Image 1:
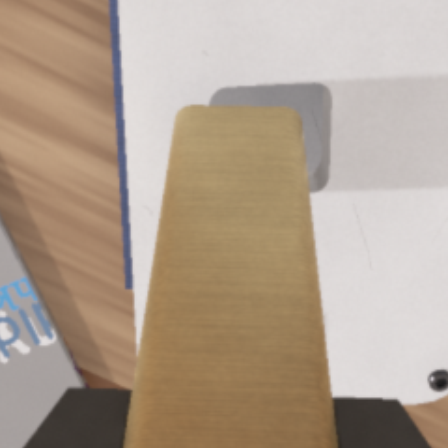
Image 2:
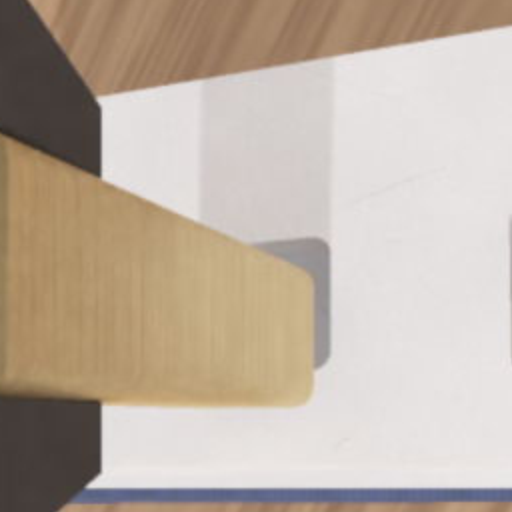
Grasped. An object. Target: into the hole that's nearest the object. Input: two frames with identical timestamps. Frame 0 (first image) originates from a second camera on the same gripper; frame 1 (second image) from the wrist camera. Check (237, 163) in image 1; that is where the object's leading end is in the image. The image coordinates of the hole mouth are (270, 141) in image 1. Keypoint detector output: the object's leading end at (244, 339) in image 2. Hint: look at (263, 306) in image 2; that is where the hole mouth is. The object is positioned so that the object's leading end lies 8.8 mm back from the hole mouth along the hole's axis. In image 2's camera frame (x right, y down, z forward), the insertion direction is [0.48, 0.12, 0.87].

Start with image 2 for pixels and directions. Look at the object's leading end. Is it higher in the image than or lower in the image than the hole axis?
lower
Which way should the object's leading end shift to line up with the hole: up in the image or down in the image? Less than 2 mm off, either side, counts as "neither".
up
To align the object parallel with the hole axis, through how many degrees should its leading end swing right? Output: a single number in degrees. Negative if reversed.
0
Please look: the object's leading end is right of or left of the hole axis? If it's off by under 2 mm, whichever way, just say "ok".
ok
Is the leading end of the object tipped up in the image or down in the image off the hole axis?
up
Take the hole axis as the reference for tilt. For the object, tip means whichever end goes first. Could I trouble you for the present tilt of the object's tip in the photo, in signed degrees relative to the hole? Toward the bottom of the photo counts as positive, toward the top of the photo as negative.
-7°
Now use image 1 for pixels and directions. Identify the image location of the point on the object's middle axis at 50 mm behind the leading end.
(232, 343)
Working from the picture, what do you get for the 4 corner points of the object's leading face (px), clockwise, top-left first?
(174, 104), (303, 106), (297, 220), (174, 217)
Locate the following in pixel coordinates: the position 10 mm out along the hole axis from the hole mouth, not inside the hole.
(278, 167)
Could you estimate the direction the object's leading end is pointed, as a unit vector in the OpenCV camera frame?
[0.06, -0.43, 0.90]
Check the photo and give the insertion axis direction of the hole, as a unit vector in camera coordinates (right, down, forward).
[-0.05, -0.43, 0.90]
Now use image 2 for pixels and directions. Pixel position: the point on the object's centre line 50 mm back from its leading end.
(106, 310)
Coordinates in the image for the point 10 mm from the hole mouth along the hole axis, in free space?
(244, 292)
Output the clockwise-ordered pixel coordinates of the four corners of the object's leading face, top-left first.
(178, 274), (313, 265), (313, 407), (178, 408)
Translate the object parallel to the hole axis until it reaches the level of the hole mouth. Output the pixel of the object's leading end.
(261, 349)
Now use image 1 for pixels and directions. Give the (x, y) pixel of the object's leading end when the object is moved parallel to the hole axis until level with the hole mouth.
(231, 141)
